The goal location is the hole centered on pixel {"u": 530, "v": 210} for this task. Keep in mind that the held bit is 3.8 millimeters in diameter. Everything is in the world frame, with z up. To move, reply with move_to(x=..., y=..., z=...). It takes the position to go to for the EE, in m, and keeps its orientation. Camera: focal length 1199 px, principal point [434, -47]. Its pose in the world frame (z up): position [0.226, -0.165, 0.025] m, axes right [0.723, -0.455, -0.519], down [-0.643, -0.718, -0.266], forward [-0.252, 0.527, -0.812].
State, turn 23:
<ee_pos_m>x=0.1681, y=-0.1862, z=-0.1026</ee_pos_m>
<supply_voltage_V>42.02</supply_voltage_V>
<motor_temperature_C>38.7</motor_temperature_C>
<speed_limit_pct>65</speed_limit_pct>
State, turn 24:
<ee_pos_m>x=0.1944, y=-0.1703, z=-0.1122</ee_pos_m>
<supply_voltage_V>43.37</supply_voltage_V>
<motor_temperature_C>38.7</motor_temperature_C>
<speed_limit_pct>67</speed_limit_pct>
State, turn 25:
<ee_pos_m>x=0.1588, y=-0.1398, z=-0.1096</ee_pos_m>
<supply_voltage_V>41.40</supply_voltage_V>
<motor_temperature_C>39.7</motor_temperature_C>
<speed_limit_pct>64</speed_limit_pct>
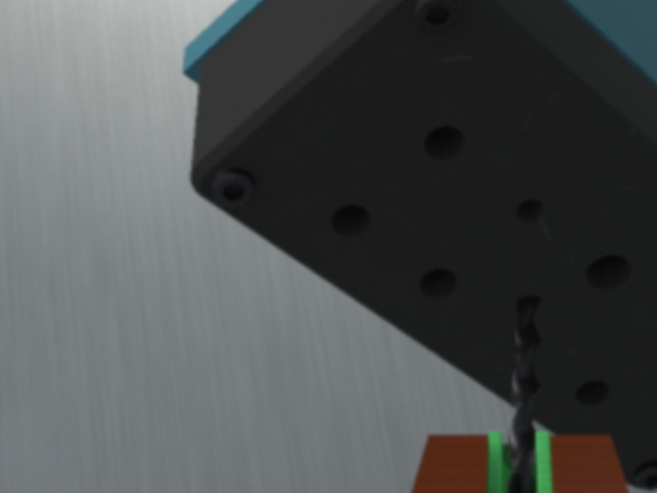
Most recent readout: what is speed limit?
64%
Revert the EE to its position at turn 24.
move_to(x=0.1944, y=-0.1703, z=-0.1122)
